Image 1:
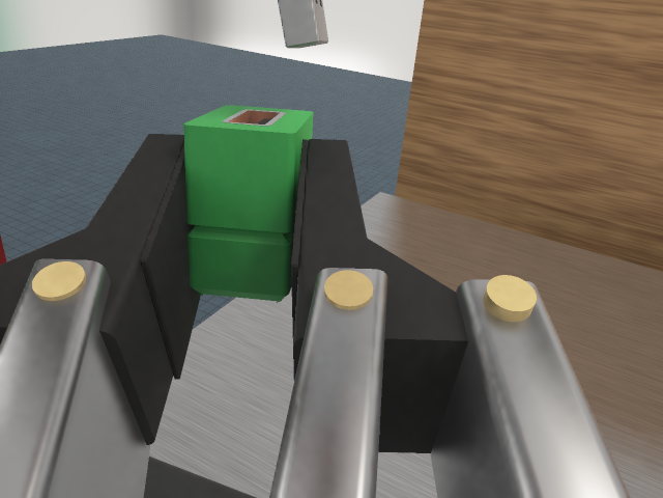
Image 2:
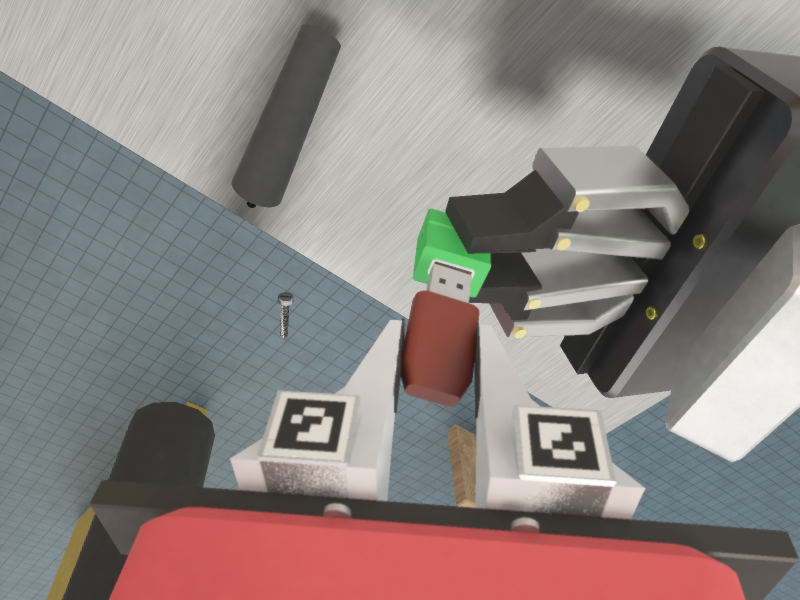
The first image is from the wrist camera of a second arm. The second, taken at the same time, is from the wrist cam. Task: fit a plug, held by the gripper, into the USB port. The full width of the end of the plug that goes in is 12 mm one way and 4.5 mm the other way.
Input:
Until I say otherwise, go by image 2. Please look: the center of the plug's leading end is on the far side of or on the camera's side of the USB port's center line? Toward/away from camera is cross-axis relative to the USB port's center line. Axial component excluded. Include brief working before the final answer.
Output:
Image 2: leading end at [450, 273], USB port at [451, 272]
Image 1: leading end at [308, 45], USB port at [256, 117]
Let g be the gap along the axis, d the offset away from image 2's camera, and s the offset to the right in image 2
s ≈ -0.1 mm
In image 2 it looks 0.3 mm out along the axis: 0.6 g + 0.8 d = 0.3
In image 1 it looks 10.0 mm out along the axis: 0.99 g - 0.01 d - 0.14 s = 10.0
Solving: g = 10.0 mm, d = -7.1 mm
Final answer: camera's side
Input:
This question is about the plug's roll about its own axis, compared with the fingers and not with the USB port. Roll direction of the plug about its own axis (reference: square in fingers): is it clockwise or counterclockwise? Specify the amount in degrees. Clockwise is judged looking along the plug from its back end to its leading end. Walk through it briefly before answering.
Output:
Across its leading end, its midline runs from [431, 267] to [469, 279]
Square in the fingers, that would run from [430, 271] to [471, 275]
So it's rolled about 17° clockwise
Final answer: clockwise, 17 degrees
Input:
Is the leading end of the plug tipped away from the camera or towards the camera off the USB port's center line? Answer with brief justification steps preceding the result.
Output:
Leading end at [450, 273]
30 mm back along its center line: [437, 358]
If it were straight, that would be at [447, 343]
The difference has a component of 17.3 px away from the camera
At about 2.74 px/mm, that's 17.3 / 2.74 = 6.3 mm
Its back end leans asin(6.3 / 30) = 12° that way, so its leading end points towards the camera
Final answer: towards
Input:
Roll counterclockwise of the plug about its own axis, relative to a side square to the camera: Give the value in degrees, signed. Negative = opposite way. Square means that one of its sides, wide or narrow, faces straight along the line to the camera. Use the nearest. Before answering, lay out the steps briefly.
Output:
Across its leading end, its midline runs from [431, 267] to [469, 279]
Square to the camera, that would run from [430, 270] to [471, 276]
So it's rolled about 14° clockwise
Final answer: -14
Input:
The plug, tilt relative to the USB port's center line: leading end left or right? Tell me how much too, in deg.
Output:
right, 5 degrees
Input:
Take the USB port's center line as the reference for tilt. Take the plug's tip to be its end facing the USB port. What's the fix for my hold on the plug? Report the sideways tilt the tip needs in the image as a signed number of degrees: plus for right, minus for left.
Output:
-5°
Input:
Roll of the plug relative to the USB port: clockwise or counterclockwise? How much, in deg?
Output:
clockwise, 1 degree
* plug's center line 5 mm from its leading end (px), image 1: [302, 6]
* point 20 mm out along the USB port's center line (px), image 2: [449, 313]
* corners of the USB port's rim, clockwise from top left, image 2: [434, 261], [472, 272], [467, 283], [430, 272]
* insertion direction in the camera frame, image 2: [0.09, -0.64, 0.77]
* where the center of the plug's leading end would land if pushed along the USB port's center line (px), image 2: [451, 253]
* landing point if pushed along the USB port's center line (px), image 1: [305, 118]
